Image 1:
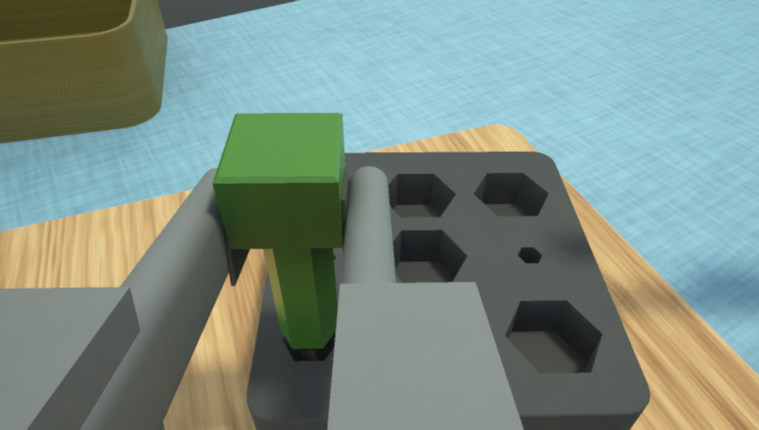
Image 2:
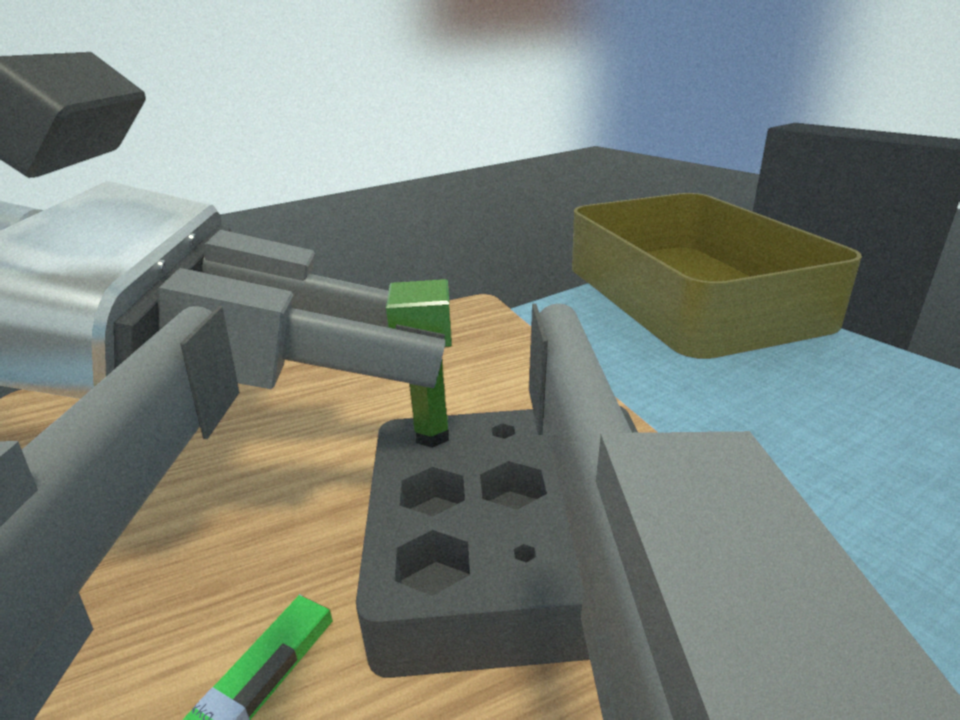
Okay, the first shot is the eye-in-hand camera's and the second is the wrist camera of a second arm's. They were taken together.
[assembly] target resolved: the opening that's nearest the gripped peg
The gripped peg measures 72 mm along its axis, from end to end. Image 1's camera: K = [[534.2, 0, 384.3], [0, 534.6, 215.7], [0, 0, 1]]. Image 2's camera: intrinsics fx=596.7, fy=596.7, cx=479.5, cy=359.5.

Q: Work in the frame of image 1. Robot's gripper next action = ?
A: It's lined up and straight, so guide it straight in.
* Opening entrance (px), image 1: x=311, y=338
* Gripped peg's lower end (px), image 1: x=309, y=326
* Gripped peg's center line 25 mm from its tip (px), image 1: x=302, y=275
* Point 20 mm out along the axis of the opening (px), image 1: x=305, y=301
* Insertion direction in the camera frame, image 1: [-0.01, 0.73, 0.69]
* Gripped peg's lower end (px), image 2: x=431, y=425
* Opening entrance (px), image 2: x=432, y=436
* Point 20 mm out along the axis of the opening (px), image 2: x=429, y=403
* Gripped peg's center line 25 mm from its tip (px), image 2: x=427, y=382
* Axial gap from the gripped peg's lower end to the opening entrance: 7 mm
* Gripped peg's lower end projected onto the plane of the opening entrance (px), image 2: x=432, y=436
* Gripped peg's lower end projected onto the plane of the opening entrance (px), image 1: x=311, y=338
